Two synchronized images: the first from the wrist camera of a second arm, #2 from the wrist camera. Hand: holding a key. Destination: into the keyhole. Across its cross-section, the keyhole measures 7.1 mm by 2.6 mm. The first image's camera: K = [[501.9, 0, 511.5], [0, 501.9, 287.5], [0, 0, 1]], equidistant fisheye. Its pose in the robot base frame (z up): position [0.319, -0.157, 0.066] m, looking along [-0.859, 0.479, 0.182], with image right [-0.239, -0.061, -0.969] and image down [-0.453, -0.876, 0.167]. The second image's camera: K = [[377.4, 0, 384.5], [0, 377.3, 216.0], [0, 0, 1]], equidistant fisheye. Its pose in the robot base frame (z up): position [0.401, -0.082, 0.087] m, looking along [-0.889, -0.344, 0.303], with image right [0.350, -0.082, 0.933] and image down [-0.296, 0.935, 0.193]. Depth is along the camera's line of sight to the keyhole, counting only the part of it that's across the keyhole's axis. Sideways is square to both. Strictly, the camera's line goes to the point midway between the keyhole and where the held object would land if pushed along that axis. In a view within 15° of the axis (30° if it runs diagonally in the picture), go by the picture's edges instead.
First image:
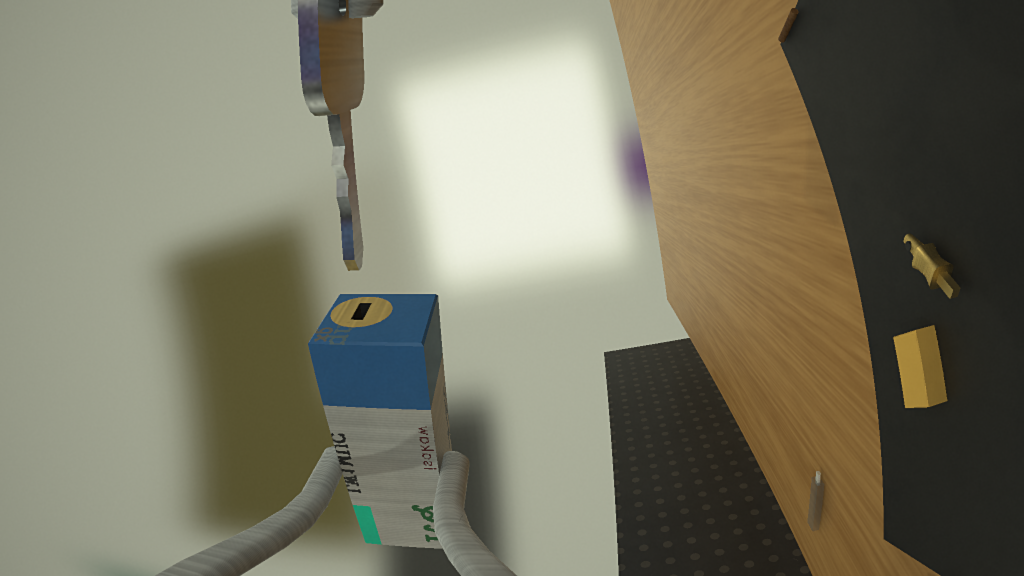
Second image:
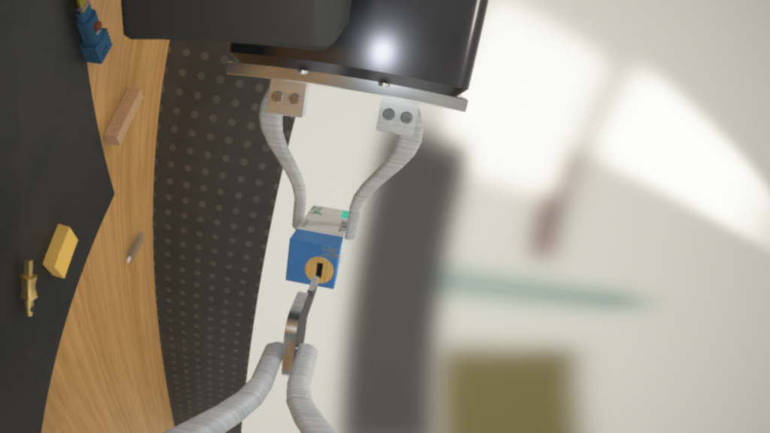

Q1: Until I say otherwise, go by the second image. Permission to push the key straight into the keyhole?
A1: Yes. It's lined up and straight, so push it straight in.
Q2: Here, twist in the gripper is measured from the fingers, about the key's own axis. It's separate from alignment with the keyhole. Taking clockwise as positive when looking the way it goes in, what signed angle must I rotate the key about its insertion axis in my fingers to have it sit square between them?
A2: -10°
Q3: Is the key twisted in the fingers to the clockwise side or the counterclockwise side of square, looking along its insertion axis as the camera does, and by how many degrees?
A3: the clockwise side, 10 degrees
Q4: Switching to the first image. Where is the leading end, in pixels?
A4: (355, 268)
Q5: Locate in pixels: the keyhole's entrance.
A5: (361, 311)
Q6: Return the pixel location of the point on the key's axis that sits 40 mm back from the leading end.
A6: (335, 54)
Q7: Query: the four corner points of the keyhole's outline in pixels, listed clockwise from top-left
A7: (359, 303), (371, 303), (363, 320), (350, 319)
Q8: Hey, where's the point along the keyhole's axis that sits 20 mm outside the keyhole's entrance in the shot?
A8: (348, 215)
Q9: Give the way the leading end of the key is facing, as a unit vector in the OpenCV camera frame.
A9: [0.00, 0.90, 0.44]
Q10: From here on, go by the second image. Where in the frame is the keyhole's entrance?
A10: (319, 270)
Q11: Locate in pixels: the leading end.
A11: (315, 279)
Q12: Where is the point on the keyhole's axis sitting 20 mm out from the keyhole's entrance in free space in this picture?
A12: (311, 290)
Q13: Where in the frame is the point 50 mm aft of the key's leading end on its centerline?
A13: (290, 349)
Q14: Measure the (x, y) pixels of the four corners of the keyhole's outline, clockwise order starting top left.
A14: (317, 262), (323, 263), (321, 278), (315, 276)
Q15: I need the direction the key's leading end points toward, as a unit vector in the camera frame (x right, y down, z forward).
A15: [-0.01, -0.26, 0.96]
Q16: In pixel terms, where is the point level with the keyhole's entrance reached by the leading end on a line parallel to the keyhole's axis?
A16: (319, 270)
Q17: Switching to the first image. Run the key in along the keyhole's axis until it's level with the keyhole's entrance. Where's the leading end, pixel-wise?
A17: (361, 311)
